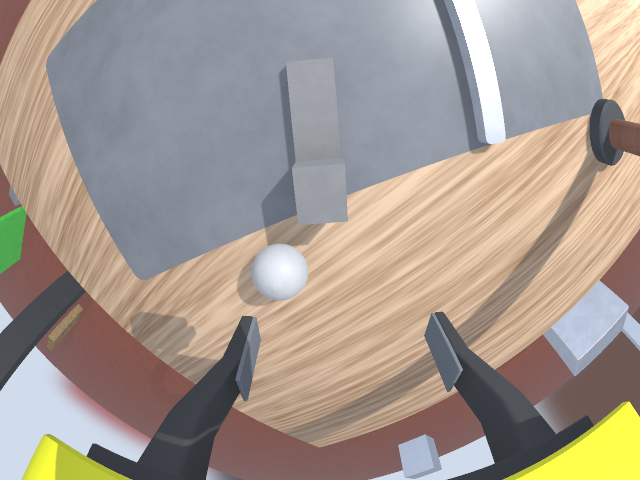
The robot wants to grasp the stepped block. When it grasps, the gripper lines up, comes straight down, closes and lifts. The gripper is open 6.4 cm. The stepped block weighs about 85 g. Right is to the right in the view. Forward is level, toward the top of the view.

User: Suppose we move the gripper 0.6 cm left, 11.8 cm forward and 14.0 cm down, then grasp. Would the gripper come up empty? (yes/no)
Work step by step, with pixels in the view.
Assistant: Open fingertips: (281, 66) and (364, 67)
Their height above the table: 1.3 cm
Way in: clear.
Between the pads: nothing. They close 0.4 cm short of it.
Answer: yes

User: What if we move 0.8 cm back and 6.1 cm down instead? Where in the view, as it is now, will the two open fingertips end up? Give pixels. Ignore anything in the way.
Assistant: (280, 265) and (389, 264)

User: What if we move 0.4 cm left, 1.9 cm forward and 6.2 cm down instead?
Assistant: (269, 219) and (387, 219)
